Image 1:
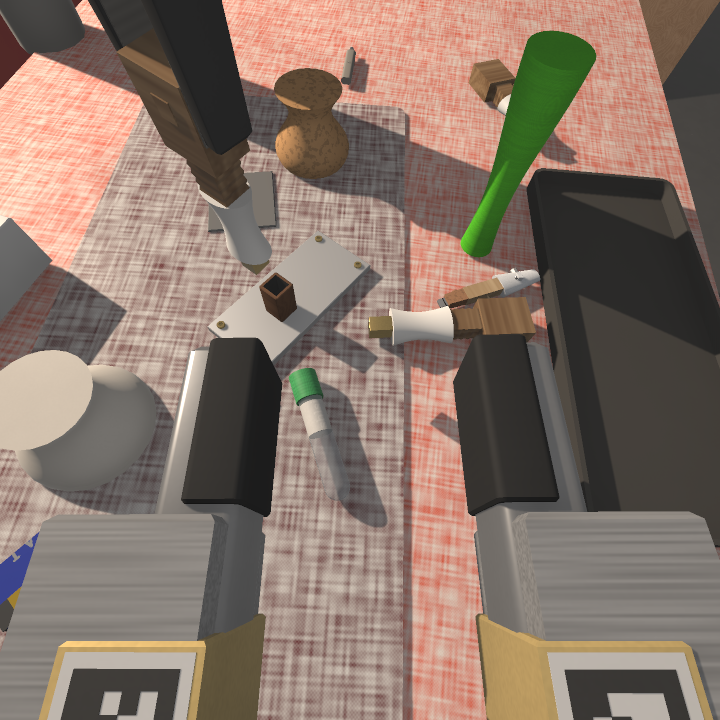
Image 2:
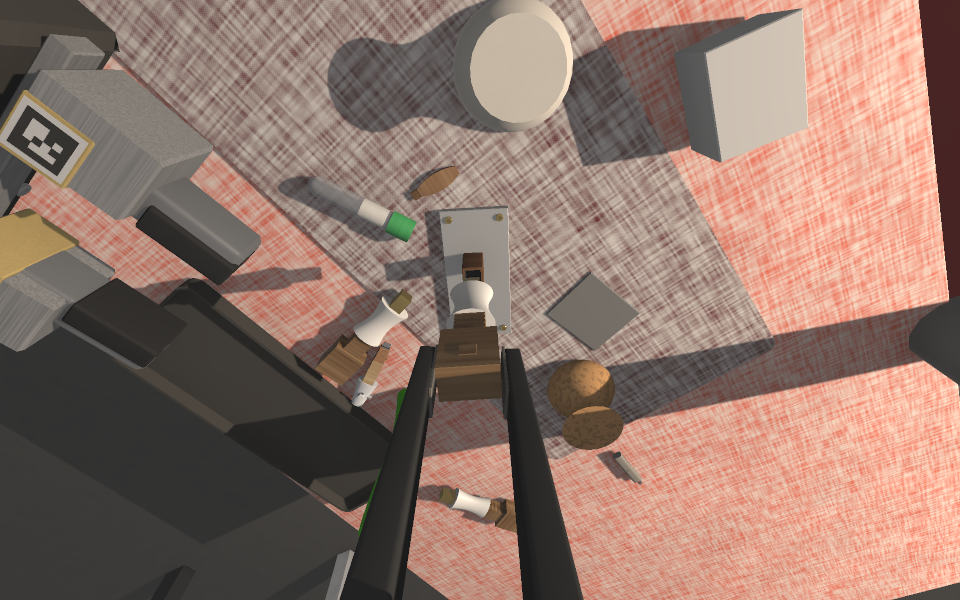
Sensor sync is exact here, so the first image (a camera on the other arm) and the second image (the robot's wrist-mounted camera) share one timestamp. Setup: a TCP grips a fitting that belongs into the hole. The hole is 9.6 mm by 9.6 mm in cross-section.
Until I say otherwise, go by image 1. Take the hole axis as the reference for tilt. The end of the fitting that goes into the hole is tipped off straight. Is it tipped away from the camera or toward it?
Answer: away

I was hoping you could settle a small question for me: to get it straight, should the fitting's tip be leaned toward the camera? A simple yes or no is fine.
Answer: Yes

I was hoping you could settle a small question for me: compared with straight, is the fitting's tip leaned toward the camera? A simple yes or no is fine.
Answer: No

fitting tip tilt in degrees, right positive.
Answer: 4

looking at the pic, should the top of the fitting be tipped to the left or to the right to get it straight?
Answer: right

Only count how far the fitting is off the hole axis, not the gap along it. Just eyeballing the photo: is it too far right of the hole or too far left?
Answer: It's too far left.

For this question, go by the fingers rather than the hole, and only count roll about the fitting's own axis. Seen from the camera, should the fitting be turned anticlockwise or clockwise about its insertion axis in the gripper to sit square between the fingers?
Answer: Clockwise

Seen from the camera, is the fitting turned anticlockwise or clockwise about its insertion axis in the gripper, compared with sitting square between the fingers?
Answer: Anticlockwise

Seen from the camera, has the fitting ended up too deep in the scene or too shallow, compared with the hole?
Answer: Too shallow

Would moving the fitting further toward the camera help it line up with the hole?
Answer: No

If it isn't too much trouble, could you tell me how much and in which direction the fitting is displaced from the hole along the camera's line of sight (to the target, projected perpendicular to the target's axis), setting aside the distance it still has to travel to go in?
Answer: 4.2 mm toward the camera
